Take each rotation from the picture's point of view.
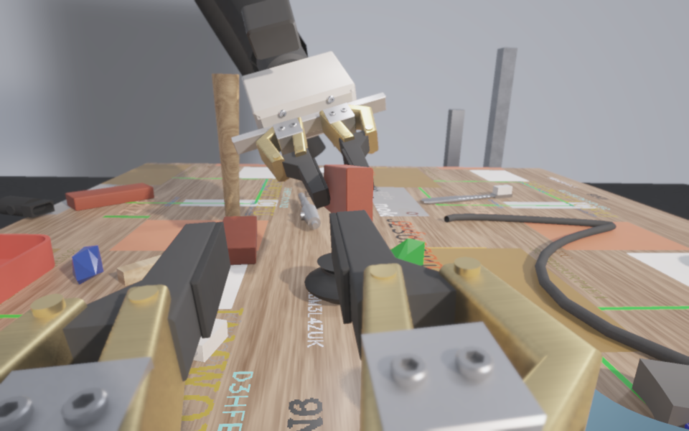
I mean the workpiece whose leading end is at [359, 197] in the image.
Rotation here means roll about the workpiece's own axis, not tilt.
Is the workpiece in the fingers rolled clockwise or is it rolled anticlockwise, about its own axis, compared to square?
Clockwise

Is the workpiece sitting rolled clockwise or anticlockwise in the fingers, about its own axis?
Clockwise
